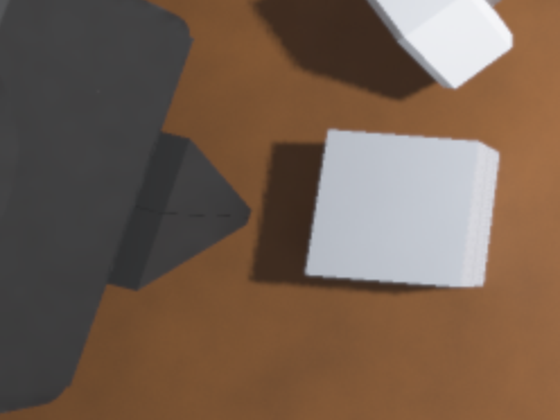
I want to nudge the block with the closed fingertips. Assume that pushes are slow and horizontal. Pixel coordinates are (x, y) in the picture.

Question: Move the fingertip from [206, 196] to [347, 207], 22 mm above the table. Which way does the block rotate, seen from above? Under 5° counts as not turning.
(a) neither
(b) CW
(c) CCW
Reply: a
